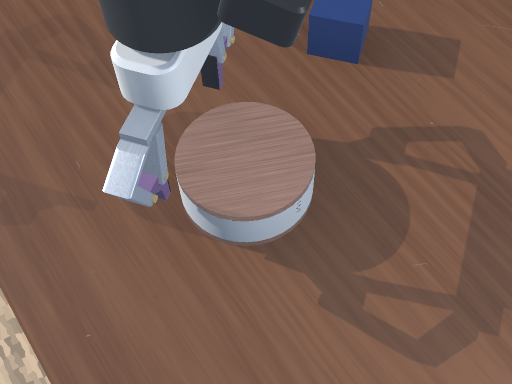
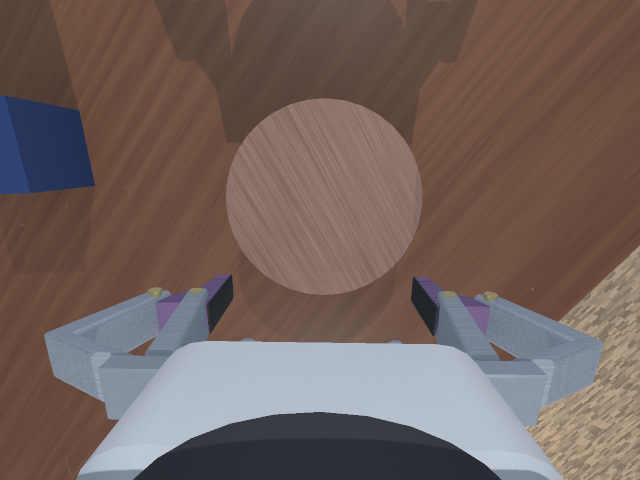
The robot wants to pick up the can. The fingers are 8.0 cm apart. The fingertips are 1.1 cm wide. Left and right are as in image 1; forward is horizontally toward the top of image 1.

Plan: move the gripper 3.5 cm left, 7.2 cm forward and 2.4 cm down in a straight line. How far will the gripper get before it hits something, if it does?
All the way
